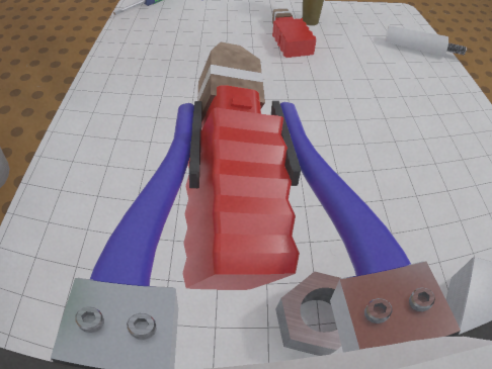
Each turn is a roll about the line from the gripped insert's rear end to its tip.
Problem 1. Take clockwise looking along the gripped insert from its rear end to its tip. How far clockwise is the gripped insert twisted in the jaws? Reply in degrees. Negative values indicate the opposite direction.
15

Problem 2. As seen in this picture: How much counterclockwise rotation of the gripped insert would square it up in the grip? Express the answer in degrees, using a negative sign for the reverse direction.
15

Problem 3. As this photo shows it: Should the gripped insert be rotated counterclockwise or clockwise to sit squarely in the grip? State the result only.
Counterclockwise

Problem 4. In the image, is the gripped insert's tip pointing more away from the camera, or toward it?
Away
